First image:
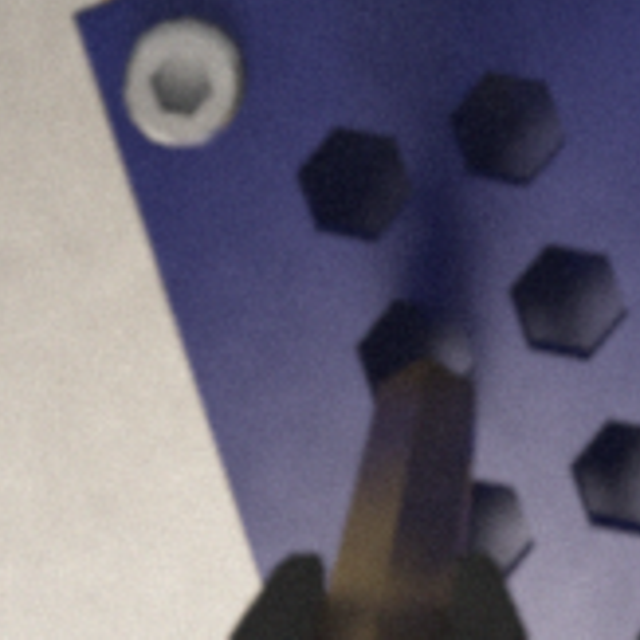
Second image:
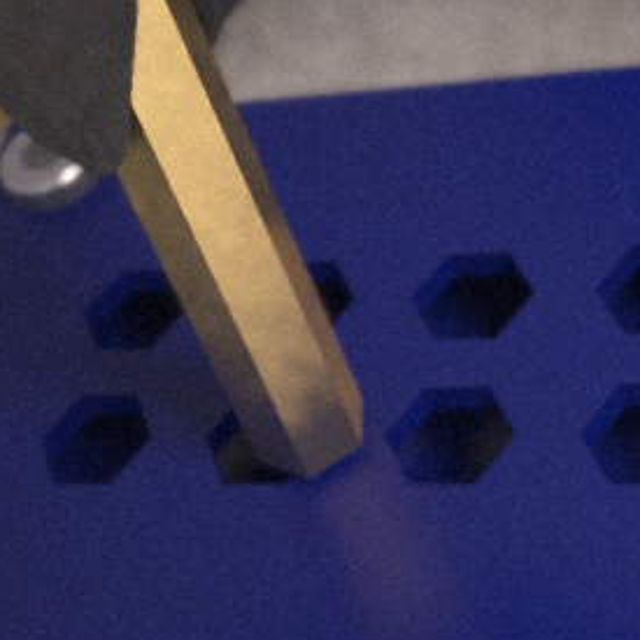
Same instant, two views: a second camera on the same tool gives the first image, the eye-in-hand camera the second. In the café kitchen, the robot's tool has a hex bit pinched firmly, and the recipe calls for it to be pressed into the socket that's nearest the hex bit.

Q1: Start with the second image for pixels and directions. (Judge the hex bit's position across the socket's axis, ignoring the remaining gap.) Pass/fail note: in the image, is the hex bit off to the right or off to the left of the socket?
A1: Off to the right

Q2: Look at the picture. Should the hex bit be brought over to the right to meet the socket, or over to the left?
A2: left

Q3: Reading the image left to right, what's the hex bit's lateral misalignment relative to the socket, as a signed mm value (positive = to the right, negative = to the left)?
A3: +2.3 mm

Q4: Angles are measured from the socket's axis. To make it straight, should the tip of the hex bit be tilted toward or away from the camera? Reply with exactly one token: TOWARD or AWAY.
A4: AWAY

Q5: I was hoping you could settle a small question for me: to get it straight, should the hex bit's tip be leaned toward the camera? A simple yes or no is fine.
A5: No

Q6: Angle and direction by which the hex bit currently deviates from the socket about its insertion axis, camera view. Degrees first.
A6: 20° clockwise

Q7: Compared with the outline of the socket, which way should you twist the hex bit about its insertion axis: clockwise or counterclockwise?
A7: Twist it counterclockwise.

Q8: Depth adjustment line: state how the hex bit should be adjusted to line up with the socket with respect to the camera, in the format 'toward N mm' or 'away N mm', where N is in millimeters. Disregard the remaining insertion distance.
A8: away 1.7 mm
